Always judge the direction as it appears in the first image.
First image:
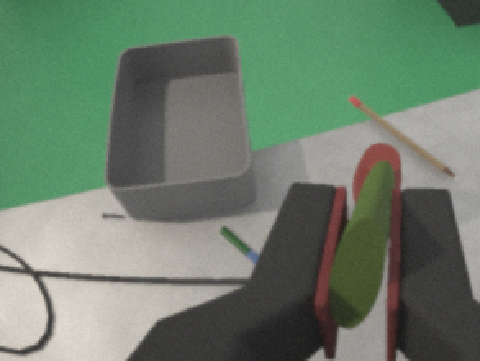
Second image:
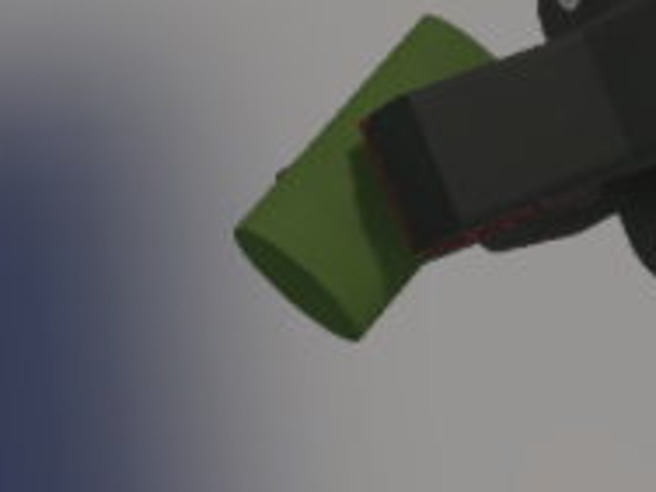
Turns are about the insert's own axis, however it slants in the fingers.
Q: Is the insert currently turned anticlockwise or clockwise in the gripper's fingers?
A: Clockwise
